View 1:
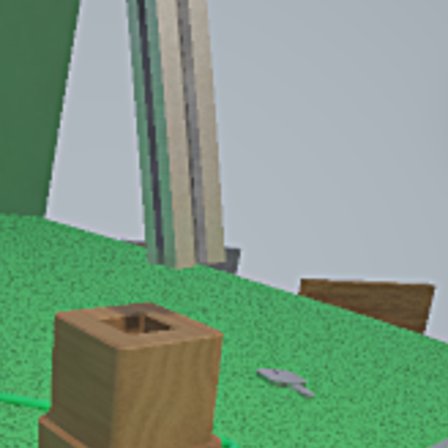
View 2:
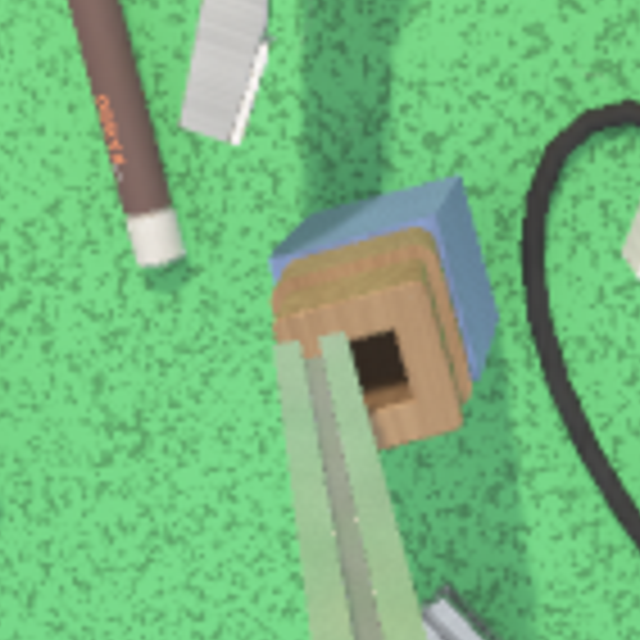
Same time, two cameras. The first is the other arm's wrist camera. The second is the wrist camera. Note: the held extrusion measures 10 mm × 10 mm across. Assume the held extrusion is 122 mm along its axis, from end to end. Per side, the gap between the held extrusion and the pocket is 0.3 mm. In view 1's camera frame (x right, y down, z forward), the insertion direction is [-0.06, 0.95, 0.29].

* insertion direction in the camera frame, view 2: [0.02, -0.24, 0.97]
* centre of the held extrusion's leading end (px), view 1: [185, 262]
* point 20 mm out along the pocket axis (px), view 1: [146, 212]

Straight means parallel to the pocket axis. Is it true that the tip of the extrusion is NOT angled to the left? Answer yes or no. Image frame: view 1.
yes

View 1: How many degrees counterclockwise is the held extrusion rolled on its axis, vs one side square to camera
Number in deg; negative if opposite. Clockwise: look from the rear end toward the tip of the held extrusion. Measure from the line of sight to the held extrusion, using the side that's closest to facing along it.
32
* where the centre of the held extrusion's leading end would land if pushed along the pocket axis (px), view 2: [320, 354]
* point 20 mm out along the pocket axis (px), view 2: [364, 409]
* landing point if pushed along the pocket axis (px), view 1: [179, 326]
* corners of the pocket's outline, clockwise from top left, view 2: [322, 350], [394, 330], [413, 400], [342, 419]

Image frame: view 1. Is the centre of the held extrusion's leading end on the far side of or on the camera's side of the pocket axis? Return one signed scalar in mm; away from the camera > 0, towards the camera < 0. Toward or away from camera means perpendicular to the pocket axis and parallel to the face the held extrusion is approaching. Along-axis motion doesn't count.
-0.2
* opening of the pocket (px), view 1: [137, 322]
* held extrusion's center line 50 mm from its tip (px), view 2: [344, 519]
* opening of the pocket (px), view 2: [368, 375]
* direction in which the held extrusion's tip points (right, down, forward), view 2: [-0.10, -0.34, 0.94]
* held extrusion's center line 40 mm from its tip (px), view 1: [168, 34]
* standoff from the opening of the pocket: 11.7 mm

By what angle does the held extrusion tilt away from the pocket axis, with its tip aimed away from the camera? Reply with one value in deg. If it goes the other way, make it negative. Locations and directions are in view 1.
-3

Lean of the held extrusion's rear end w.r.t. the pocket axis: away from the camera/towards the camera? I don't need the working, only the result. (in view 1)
away
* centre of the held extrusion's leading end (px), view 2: [315, 372]

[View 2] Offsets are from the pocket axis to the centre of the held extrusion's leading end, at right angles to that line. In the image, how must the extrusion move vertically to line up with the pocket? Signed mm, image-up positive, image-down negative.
-3.1 mm

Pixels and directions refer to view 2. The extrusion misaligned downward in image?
No

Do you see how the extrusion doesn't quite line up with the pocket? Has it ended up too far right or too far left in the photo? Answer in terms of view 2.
It's ended up too far left.

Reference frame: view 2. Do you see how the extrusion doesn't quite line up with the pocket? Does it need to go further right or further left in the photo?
It needs to go further right.
